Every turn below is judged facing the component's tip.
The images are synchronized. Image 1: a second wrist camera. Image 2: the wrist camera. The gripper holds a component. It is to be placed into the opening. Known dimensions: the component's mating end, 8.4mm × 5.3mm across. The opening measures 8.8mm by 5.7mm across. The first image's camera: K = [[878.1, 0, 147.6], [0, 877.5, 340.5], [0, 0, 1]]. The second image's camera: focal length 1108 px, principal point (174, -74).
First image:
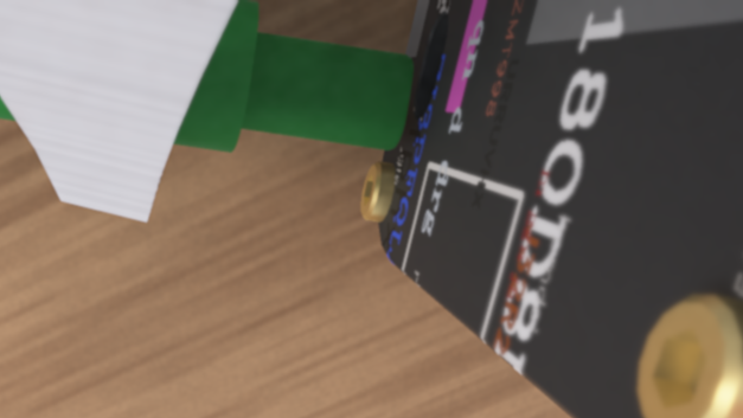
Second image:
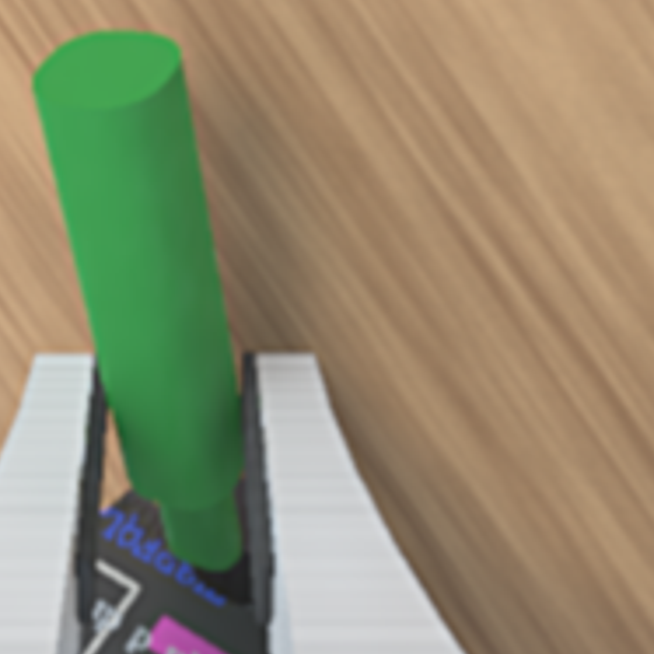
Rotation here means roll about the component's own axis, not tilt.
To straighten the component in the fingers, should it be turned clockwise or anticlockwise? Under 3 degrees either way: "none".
clockwise
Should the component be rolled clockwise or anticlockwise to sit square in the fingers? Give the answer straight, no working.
clockwise
